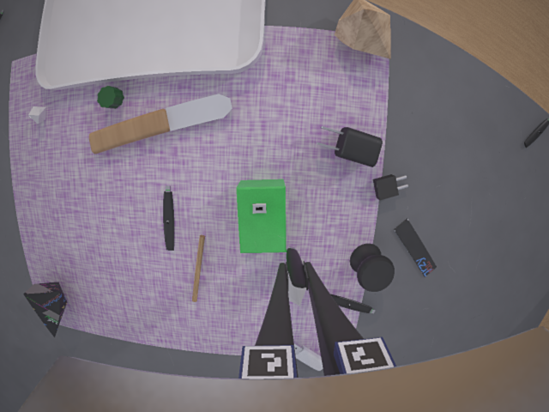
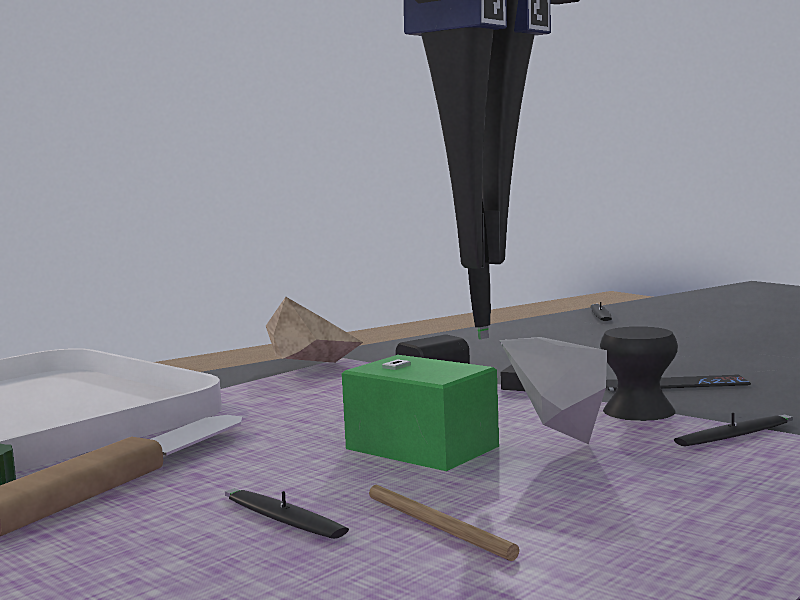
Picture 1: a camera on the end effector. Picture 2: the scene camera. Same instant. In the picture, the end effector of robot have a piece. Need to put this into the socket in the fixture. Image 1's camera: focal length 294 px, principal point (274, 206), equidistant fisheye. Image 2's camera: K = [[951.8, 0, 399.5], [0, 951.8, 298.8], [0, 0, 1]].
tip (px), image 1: (291, 247)
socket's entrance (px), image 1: (259, 208)
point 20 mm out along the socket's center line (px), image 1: (258, 216)
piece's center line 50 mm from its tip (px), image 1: (297, 278)
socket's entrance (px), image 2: (396, 362)
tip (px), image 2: (483, 338)
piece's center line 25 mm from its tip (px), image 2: (479, 276)
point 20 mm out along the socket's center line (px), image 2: (394, 313)
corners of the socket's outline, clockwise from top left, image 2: (390, 363), (398, 360), (402, 361), (394, 363)
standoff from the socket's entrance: 0.008 m
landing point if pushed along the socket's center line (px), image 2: (484, 358)
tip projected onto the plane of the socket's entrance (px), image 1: (291, 243)

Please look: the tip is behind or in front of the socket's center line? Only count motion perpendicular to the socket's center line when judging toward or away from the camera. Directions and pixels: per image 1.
behind

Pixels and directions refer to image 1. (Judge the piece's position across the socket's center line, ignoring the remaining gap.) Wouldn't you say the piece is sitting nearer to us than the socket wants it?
No

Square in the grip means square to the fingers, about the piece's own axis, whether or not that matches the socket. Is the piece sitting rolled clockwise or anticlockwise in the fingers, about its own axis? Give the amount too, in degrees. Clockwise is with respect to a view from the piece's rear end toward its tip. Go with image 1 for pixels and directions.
Hard to tell from this view: somewhere between 43 degrees clockwise and 9 degrees clockwise. I'd look again from closer, or from another side.

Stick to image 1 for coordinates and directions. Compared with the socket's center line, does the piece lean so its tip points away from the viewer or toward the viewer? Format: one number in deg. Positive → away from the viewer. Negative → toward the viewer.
3

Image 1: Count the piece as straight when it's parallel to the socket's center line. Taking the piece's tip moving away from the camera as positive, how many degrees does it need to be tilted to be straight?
-3°

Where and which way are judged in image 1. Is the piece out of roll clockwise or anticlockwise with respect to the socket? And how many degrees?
Unclear from this view: somewhere between 40 degrees clockwise and 6 degrees clockwise. I'd look again from closer, or from another side.

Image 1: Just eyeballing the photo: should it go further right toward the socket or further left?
It should go further left.

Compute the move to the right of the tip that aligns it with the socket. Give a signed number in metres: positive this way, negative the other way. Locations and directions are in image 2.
-0.035

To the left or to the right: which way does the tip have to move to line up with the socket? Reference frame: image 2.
left
